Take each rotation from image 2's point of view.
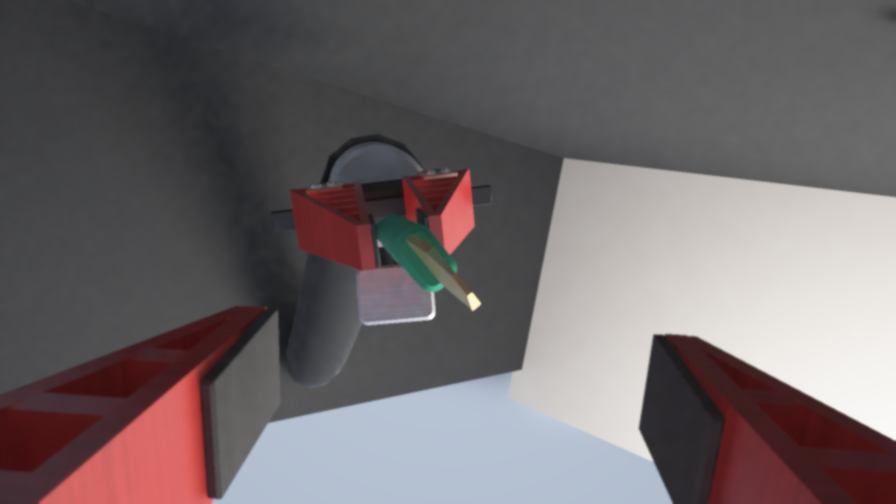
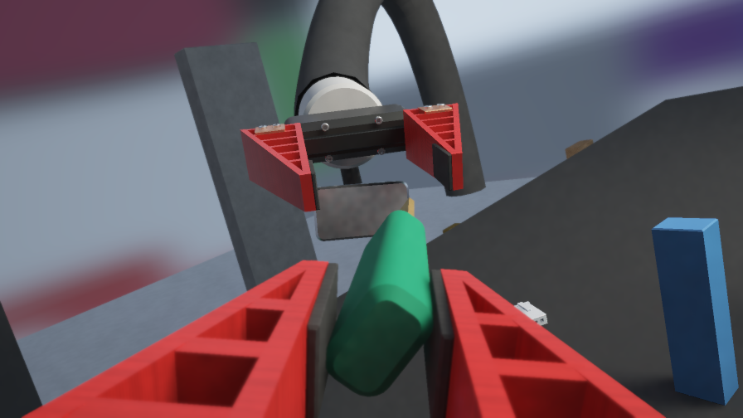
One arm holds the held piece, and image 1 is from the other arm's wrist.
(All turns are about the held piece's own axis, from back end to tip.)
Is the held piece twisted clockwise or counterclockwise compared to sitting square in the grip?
clockwise
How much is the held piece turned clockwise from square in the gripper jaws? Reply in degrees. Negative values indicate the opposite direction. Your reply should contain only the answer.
+32
